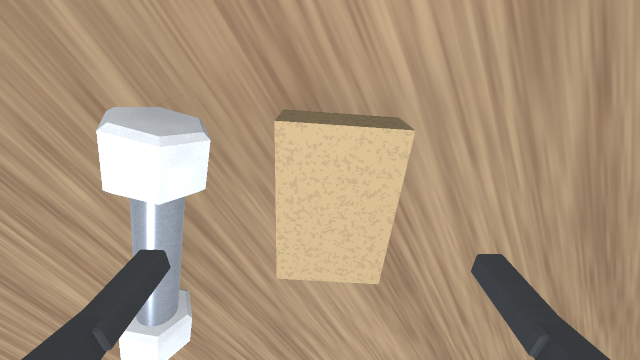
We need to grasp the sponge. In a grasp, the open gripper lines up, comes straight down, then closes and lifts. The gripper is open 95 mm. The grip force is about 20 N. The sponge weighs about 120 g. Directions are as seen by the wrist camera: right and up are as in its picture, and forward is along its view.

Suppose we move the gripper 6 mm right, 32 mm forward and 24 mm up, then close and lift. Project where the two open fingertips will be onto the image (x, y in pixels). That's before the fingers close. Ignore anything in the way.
[226, 181] and [440, 183]

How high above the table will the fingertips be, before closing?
32 mm

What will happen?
The fingers miss it, and close on air.
